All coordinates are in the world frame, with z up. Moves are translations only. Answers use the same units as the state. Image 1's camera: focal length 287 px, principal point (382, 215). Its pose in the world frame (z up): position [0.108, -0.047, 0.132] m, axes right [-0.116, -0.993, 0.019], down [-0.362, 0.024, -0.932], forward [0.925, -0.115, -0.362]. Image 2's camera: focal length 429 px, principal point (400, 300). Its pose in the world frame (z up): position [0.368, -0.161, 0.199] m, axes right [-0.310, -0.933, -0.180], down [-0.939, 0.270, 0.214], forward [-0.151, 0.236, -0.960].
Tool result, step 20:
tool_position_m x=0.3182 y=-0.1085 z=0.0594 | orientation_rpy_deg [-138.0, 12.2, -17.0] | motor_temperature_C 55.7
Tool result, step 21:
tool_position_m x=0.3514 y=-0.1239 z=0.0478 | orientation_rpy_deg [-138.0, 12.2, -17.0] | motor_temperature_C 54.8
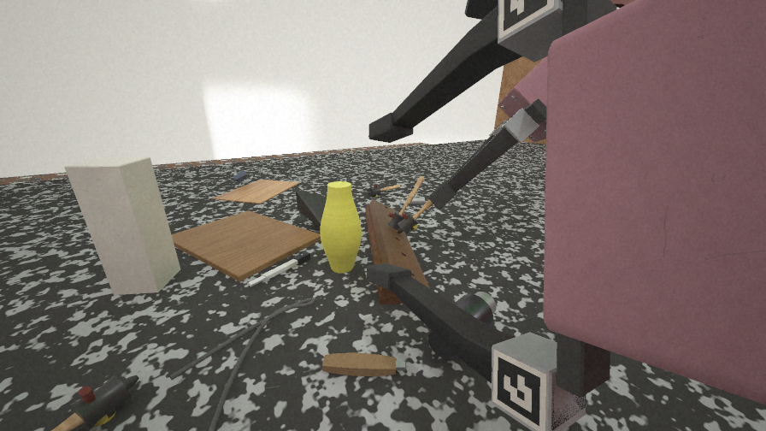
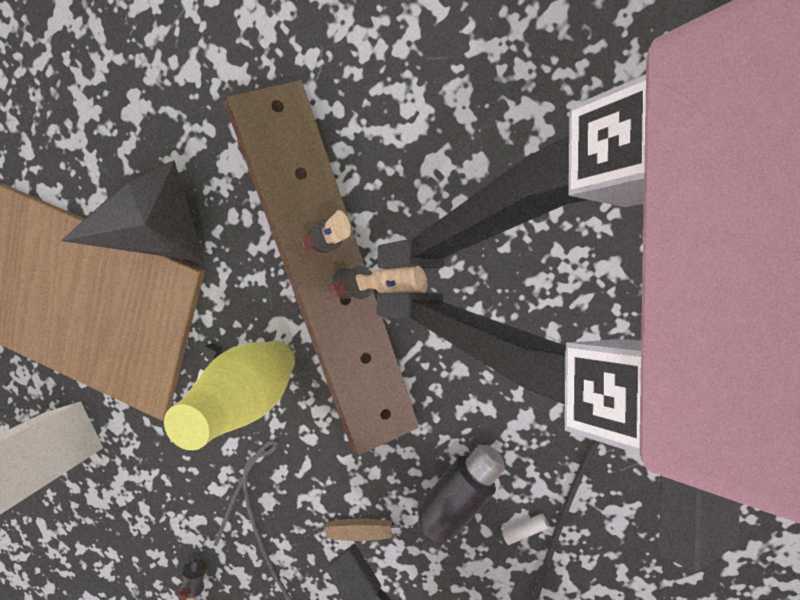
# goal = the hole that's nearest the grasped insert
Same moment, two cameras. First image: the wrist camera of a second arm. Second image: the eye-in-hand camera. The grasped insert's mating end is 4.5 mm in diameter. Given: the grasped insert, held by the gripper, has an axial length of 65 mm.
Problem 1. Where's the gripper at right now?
x=0.3514 y=-0.1239 z=0.0478
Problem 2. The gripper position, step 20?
x=0.3182 y=-0.1085 z=0.0594
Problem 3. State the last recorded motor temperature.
54.8 C
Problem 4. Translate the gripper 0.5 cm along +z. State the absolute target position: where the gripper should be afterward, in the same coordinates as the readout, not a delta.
x=0.3514 y=-0.1239 z=0.0528
